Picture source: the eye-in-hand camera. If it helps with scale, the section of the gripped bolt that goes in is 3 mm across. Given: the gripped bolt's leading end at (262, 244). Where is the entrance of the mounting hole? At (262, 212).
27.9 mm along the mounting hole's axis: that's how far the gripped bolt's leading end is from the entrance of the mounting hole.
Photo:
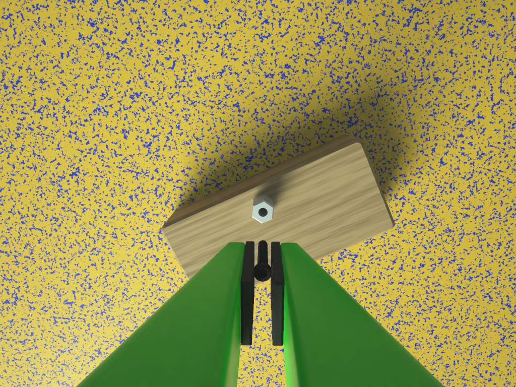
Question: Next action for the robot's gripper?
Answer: Shift the gripped bolt 0.0022 m closer to the camera. Then guide it straight in.
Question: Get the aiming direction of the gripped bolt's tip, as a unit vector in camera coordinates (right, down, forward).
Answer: [0.02, -0.23, 0.97]
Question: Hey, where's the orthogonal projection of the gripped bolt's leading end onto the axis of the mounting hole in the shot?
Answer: (262, 237)
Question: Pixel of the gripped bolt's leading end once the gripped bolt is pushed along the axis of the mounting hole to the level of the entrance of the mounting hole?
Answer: (263, 217)
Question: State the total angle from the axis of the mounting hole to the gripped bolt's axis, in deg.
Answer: 0°
